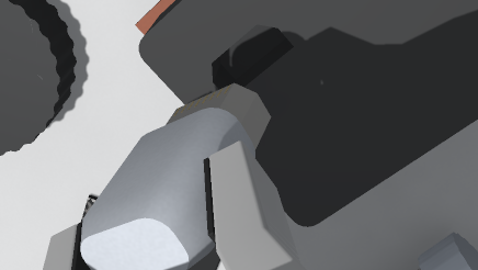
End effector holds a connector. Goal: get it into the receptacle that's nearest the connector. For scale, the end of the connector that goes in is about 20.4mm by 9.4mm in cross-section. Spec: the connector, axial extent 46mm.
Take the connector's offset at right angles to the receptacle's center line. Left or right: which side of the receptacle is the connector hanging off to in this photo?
left

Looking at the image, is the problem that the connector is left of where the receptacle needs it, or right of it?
It's left of it.

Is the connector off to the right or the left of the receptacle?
It's off to the left.

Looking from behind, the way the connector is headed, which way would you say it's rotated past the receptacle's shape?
Clockwise.

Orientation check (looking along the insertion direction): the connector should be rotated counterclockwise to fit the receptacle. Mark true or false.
True

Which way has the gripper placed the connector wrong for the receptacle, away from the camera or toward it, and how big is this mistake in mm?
Away from the camera, 1 mm.

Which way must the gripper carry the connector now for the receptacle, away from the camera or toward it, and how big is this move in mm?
Toward the camera, 1 mm.

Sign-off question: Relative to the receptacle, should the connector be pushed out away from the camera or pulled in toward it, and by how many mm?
In toward the camera, 1 mm

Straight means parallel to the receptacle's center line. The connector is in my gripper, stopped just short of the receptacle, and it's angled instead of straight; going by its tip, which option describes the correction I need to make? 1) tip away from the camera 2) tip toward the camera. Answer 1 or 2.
1

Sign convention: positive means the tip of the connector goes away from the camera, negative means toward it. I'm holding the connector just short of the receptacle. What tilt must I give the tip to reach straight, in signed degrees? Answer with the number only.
9

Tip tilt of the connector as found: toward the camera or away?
As found, the tip is tilted 9° toward the camera.

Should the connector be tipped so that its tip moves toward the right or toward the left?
Its tip should move toward the left.
